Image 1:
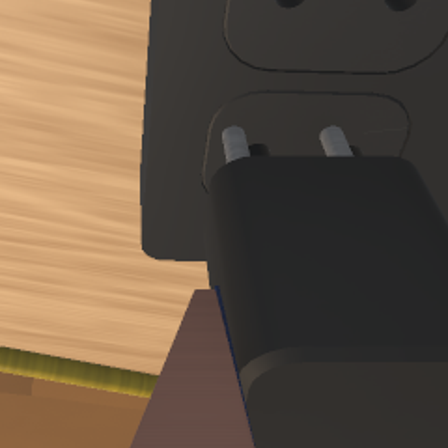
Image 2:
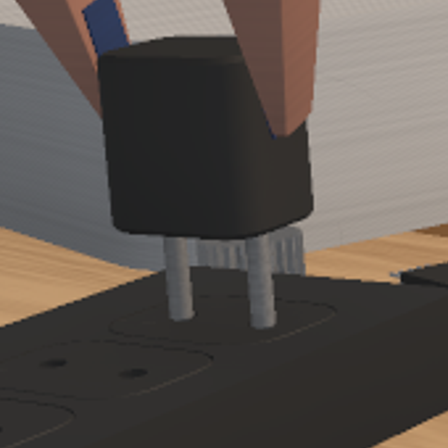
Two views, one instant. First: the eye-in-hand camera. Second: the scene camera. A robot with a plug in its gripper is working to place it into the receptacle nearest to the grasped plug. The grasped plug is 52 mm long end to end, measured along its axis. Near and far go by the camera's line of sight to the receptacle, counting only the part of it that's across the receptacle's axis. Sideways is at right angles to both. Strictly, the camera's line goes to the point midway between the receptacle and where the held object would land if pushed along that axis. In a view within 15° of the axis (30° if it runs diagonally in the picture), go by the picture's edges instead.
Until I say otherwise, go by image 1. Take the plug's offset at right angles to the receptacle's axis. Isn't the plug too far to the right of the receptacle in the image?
No
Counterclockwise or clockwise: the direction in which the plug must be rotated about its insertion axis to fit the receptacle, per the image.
clockwise
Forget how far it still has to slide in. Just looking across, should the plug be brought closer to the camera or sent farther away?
farther away
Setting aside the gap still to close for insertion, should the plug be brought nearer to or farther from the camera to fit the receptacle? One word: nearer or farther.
farther
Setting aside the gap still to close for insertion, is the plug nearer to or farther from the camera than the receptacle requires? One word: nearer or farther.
nearer
